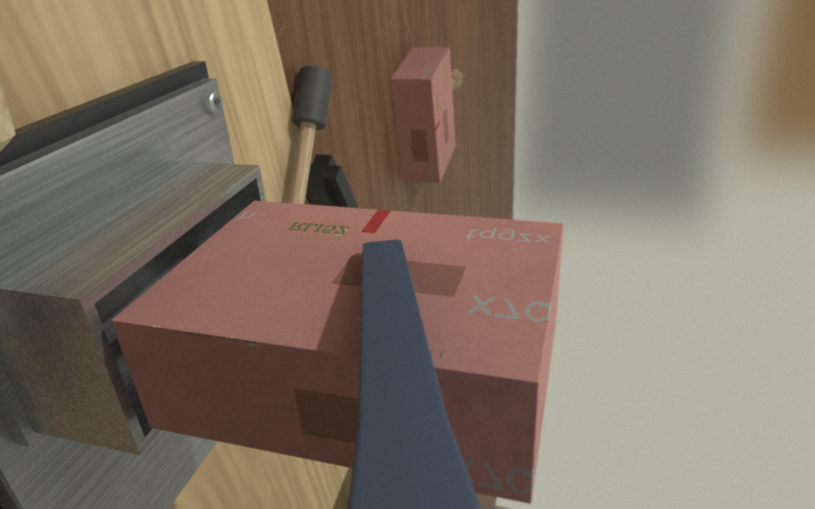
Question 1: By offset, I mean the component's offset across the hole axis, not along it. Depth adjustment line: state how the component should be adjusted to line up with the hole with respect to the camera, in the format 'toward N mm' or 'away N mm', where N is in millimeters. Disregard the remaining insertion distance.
away 2.4 mm
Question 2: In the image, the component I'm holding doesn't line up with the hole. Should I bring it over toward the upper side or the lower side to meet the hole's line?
upper
